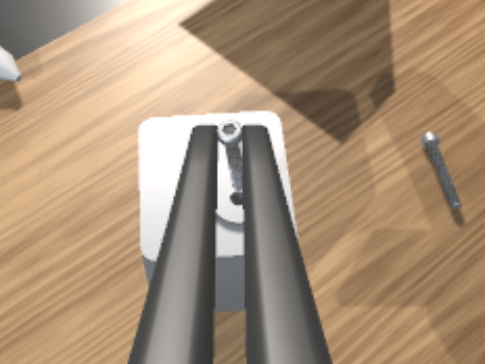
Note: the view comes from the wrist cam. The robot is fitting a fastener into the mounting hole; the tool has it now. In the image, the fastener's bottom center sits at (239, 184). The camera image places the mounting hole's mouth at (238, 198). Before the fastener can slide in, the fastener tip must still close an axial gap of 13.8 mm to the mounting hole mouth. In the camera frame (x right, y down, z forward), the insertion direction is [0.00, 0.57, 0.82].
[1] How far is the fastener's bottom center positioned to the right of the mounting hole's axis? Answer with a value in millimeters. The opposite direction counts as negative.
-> 0.1
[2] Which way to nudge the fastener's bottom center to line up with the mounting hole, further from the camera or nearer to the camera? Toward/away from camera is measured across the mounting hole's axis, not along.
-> Further
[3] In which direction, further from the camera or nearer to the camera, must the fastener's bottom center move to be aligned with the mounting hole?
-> Further
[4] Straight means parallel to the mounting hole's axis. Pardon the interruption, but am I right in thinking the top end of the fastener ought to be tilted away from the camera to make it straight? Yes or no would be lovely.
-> Yes
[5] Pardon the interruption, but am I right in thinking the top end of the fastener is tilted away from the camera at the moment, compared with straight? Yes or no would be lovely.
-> No
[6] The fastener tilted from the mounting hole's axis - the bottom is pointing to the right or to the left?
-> Right
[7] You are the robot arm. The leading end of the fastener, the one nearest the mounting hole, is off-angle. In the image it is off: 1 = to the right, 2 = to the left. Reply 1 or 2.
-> 1
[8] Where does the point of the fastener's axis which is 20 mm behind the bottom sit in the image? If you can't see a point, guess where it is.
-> (233, 150)
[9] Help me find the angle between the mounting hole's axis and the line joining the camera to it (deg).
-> 31
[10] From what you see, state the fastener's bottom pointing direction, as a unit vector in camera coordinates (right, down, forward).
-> [0.09, 0.47, 0.88]
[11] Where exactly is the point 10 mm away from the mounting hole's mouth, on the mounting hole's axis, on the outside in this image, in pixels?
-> (239, 179)
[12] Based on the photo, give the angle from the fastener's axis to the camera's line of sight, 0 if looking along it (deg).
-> 26
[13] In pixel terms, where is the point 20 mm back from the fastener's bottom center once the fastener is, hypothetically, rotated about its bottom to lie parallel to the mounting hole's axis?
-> (240, 143)
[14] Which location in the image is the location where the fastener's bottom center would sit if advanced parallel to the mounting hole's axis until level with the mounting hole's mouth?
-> (238, 209)
